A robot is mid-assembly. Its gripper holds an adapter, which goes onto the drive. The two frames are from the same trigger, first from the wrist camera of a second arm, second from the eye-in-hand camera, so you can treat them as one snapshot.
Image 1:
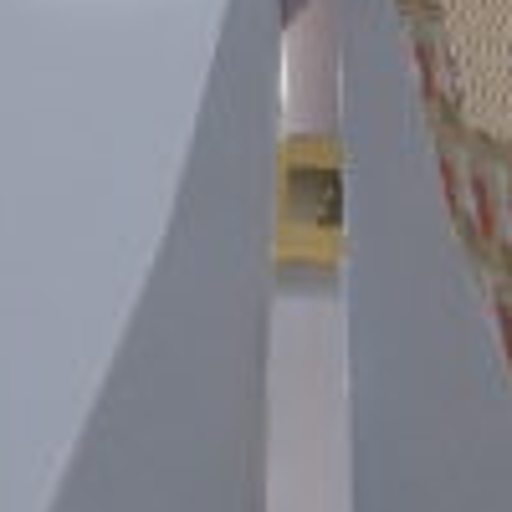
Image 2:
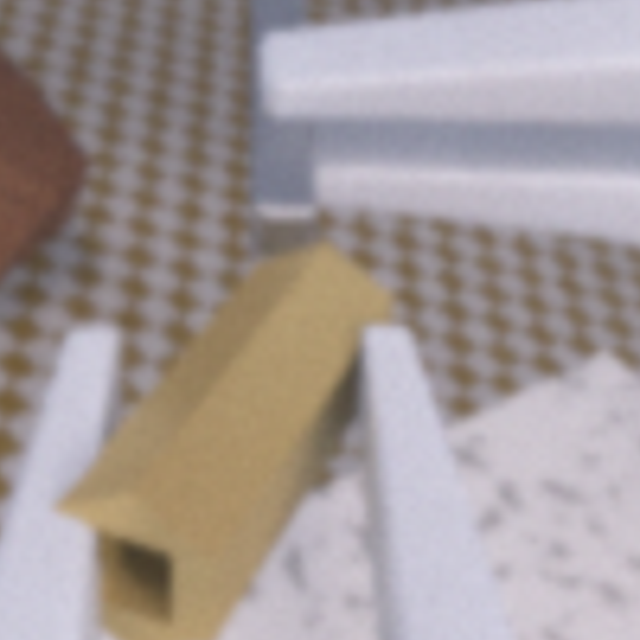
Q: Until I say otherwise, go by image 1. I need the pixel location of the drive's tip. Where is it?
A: [311, 113]
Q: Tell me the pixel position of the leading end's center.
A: [314, 196]
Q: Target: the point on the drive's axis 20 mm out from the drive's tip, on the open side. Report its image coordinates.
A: [312, 218]
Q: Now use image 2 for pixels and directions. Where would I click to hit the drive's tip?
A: [284, 237]
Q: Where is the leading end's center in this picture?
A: [324, 312]
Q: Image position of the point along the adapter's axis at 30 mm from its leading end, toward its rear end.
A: [182, 506]
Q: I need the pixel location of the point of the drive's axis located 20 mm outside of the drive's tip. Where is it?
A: [289, 378]
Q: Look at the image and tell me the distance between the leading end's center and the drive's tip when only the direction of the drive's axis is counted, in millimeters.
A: 10.7 mm
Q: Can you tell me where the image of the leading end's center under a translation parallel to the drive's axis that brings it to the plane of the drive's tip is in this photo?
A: [319, 240]
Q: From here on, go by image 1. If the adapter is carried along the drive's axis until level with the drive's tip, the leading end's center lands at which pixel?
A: [314, 138]
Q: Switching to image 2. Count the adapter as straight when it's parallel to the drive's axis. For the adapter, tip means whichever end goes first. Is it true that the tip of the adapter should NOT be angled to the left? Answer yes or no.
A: no
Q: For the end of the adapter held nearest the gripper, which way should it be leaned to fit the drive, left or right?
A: right
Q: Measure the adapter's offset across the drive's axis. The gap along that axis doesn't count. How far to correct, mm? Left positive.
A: 3.4 mm
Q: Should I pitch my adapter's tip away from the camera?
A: No.
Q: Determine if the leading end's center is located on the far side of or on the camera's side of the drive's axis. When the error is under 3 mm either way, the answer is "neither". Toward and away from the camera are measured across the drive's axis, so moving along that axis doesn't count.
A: neither
